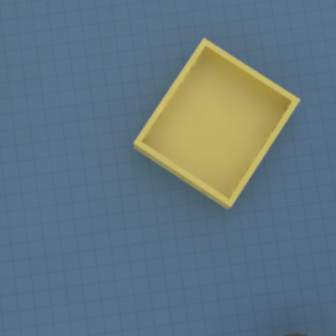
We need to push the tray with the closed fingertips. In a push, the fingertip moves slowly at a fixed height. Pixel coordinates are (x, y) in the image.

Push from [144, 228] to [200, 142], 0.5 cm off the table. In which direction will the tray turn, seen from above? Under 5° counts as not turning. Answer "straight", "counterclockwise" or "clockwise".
straight
